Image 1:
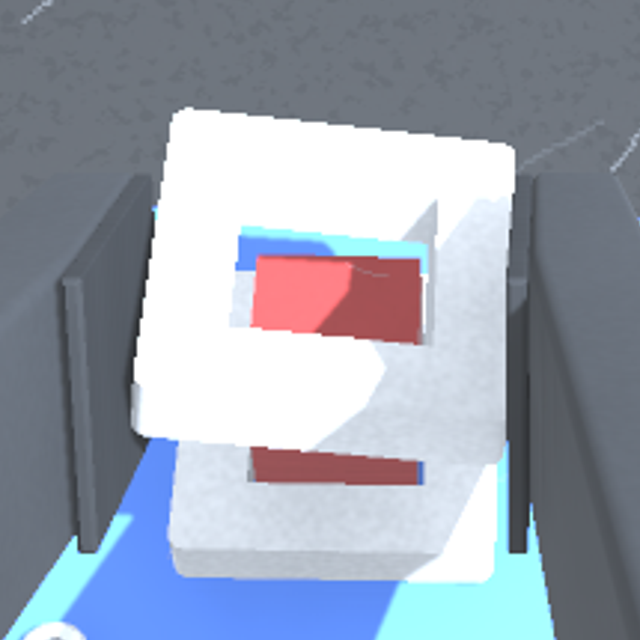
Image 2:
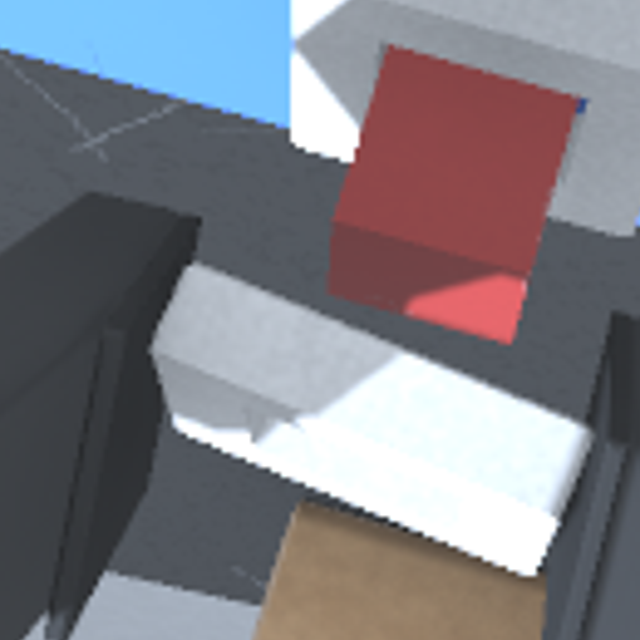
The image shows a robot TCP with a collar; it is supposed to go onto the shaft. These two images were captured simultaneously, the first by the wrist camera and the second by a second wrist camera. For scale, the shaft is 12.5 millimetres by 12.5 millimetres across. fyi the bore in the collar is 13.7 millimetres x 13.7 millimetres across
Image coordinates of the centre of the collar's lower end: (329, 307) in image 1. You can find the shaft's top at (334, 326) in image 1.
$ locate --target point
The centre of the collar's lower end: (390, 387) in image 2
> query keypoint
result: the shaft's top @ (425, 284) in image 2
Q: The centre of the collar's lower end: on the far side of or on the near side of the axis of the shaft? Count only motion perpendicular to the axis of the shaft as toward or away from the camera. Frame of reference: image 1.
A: Near side
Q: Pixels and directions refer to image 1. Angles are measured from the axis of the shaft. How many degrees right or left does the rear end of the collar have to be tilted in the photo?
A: 8° left.
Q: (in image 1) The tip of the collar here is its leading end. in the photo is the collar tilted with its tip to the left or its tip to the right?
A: left
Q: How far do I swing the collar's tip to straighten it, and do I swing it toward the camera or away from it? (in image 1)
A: 7°, away from the camera
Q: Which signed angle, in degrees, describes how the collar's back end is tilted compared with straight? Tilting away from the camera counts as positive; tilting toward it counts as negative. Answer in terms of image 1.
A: +7°
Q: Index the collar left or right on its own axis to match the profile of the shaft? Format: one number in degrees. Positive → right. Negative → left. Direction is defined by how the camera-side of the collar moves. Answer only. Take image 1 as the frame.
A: 0
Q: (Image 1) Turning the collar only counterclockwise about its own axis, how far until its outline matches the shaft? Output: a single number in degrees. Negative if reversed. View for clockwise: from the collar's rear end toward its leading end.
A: 0
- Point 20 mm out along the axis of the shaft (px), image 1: (324, 174)
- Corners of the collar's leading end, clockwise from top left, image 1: (170, 159), (503, 195), (502, 470), (128, 437)
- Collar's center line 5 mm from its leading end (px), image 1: (336, 262)
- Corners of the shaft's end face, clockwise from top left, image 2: (332, 220), (530, 274), (511, 344), (326, 294)
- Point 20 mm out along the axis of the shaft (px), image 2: (336, 582)
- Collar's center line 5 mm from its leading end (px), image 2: (357, 462)
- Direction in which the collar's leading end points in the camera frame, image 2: [0.37, -0.88, 0.30]
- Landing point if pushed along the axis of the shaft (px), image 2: (427, 264)
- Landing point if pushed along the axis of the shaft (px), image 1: (333, 366)
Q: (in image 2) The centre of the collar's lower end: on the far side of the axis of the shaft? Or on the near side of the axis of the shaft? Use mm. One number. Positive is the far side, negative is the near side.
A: -3.4
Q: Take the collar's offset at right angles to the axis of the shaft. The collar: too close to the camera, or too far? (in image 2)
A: Too close
